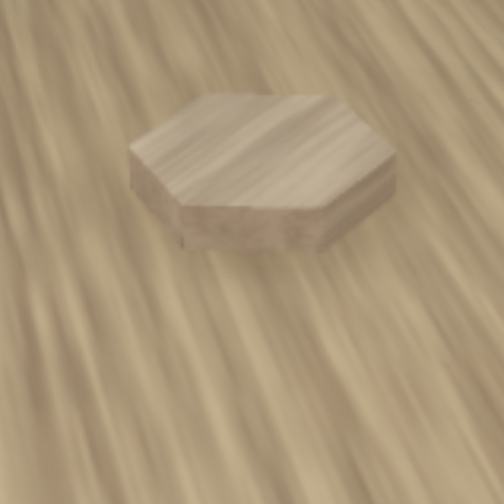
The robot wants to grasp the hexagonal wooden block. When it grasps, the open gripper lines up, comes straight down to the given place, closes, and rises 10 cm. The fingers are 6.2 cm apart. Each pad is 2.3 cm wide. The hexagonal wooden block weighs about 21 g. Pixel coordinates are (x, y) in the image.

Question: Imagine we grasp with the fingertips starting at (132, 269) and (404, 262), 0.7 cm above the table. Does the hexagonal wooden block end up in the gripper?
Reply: No
